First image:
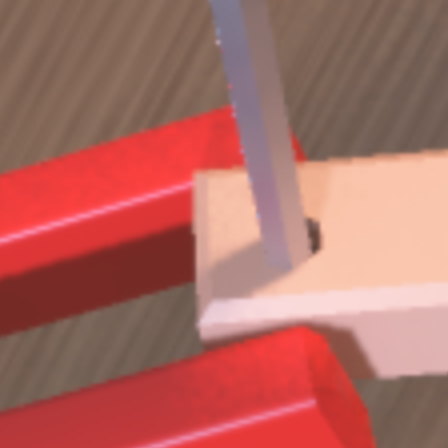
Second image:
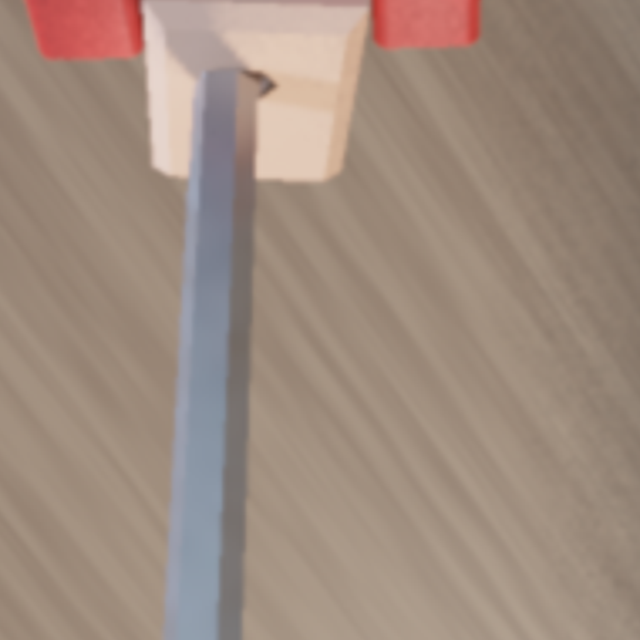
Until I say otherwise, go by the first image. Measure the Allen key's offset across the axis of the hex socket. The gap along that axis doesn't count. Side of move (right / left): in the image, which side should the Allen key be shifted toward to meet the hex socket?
Right
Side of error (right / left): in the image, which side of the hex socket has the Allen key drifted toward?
Left
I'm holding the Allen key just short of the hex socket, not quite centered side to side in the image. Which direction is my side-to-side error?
Leftward.
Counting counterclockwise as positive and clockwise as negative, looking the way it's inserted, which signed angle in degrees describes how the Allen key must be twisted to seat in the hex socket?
-10°
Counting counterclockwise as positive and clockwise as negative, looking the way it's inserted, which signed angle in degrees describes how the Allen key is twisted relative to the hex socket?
10°
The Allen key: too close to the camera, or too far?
Too close
